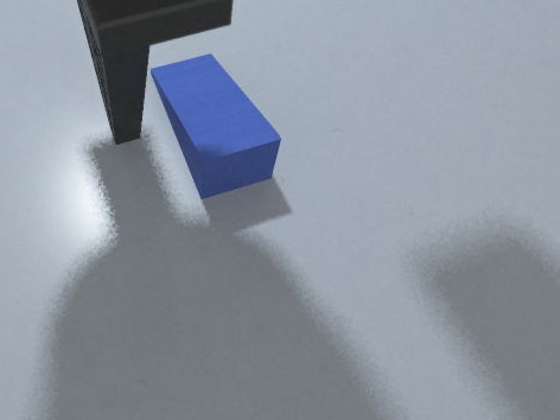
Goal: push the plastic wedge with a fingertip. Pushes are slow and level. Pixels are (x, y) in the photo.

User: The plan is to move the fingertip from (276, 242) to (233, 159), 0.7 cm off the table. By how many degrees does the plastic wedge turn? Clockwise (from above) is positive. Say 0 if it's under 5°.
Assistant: 0
